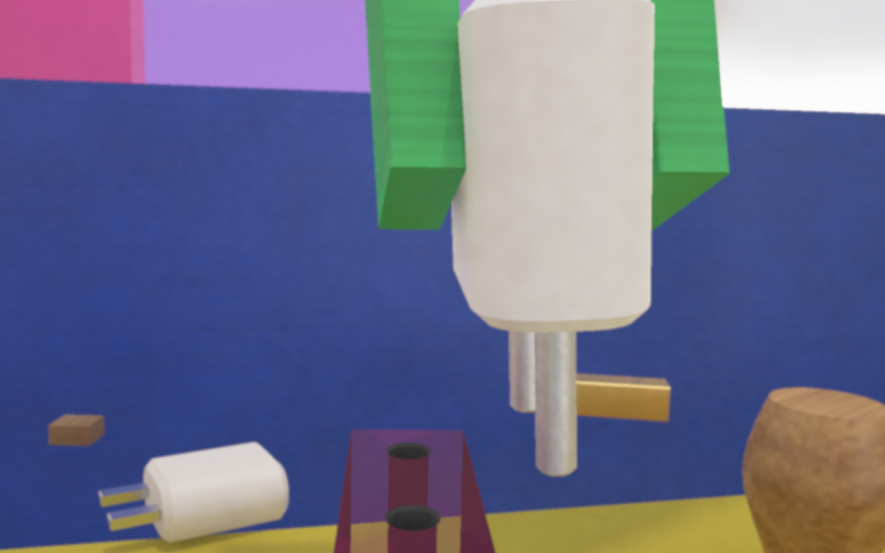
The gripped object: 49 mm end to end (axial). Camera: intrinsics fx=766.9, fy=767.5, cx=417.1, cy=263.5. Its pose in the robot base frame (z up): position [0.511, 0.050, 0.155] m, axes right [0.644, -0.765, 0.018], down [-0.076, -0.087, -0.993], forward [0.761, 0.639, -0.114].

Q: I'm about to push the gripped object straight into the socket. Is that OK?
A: No. Swing the gripped object's rear end 3.0° to the right and 2.7° away from the viewer, pivoting on its tip. Move the gripped object 15.3 mm to the left and 4.8 mm toward the viewer. Then slide it straight in.

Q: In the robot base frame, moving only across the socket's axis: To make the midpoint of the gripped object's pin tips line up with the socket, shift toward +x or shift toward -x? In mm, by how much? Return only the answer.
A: 12.7 mm -x

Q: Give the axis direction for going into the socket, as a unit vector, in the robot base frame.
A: [0.01, 0.01, -1.00]

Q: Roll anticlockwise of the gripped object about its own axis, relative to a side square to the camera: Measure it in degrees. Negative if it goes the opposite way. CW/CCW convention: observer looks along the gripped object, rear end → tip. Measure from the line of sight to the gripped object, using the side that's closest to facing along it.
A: 10.4

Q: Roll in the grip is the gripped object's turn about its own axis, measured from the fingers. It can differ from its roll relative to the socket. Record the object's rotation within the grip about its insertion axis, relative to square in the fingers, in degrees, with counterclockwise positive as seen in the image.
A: -4.3°

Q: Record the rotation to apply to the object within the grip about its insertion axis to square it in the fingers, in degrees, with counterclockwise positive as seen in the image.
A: +4.3°

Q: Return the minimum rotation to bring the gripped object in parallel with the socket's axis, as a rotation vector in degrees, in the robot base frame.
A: [1, 4, 0]
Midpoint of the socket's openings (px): (410,480)
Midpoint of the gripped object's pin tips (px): (539,435)
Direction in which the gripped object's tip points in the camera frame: [0.04, 0.98, 0.17]
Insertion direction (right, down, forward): [-0.02, 0.99, 0.13]
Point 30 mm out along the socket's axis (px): (415,226)
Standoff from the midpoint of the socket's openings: 4.6 mm
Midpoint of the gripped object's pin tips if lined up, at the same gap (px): (411,443)
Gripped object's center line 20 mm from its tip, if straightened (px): (546,272)
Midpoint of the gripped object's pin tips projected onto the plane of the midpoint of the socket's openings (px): (538,471)
